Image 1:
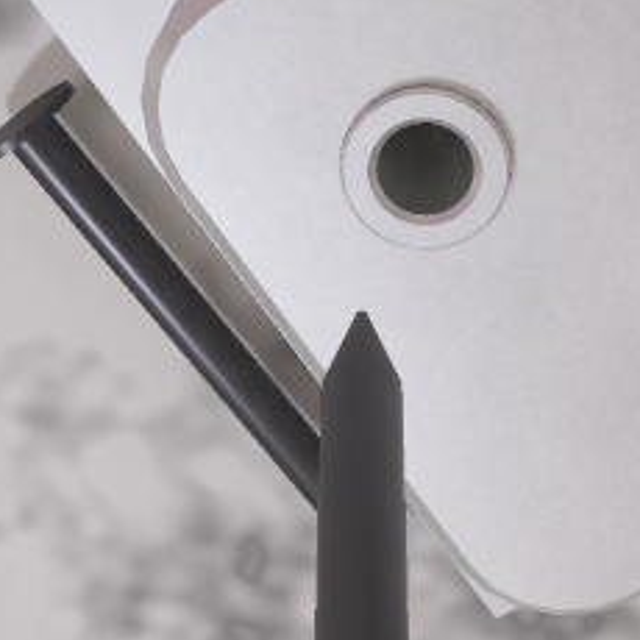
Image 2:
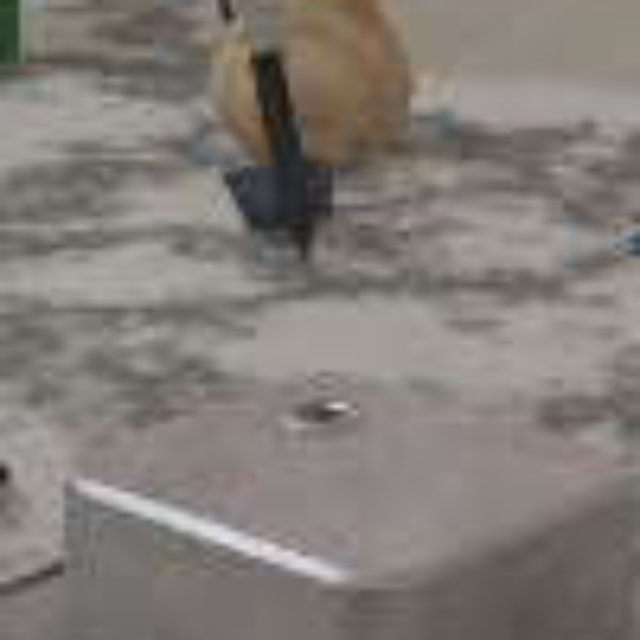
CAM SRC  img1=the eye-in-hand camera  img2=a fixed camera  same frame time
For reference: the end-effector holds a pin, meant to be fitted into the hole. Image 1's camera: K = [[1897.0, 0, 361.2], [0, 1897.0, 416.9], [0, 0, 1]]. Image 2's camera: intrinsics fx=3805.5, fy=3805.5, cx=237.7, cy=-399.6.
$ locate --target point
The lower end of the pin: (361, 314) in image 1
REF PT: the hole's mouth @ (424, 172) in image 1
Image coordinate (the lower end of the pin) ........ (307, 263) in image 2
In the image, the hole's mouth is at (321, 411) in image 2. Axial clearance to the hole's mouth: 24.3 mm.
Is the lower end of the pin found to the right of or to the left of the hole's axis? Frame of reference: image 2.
Left
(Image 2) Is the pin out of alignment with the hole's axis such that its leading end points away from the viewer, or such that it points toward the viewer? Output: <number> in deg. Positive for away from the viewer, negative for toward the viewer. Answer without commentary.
6.8
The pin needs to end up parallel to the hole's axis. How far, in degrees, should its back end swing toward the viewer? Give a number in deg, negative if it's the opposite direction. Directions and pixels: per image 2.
-6.8
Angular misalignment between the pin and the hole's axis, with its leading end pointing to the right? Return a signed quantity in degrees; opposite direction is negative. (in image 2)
10.8
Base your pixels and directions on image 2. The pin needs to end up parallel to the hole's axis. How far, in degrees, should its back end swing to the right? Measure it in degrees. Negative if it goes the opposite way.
10.8
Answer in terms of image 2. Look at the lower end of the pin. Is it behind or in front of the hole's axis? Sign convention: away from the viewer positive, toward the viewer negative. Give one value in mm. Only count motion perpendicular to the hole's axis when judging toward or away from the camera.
3.1
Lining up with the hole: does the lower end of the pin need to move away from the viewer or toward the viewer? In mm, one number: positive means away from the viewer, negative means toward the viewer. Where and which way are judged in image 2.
-3.1
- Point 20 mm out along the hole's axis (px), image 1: (414, 271)
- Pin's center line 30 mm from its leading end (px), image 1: (361, 620)
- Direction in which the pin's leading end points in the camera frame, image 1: [0.00, -0.65, 0.76]
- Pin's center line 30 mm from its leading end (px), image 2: (274, 97)
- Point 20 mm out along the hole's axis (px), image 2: (321, 294)
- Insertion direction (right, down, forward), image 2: [0.00, 0.99, 0.14]
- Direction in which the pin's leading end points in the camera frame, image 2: [0.19, 0.95, 0.24]
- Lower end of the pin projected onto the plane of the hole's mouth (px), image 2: (306, 404)
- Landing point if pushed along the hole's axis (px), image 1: (381, 189)
